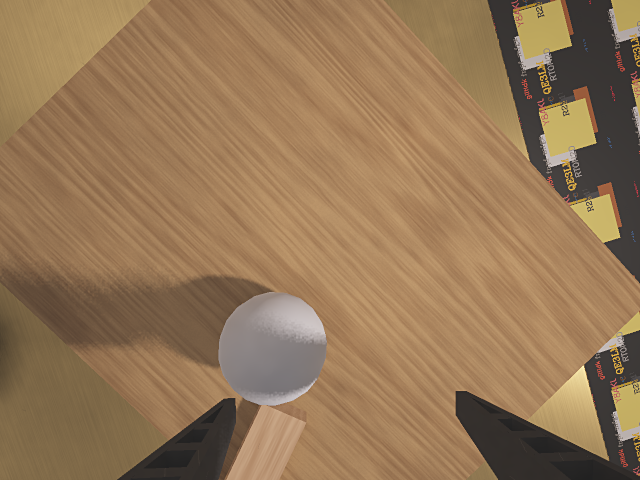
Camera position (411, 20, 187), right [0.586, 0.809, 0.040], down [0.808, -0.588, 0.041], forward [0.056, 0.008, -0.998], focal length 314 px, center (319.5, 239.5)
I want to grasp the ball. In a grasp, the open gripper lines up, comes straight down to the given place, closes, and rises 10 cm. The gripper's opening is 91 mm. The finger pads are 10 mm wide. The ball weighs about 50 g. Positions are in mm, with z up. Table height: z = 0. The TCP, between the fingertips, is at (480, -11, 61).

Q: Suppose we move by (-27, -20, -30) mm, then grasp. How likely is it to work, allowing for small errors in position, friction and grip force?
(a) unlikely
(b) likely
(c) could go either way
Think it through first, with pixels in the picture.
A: Open fingertips: (184, 355) and (366, 350)
Their height above the table: 31 mm
Way in: clear.
The fingers overlap it by 23 mm from their tips.
Width at the pads: 53 mm
Once gripped, the pads press on it about 10° from head-on.
Weight: about 50 g
Center of mass: (273, 345), 2 mm horizontally from the middle of where it's gripped
The pads can hold that.
Answer: b

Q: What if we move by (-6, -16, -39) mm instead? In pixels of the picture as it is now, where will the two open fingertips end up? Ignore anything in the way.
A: (220, 376) and (391, 371)

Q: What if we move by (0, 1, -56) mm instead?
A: (258, 353) and (412, 349)
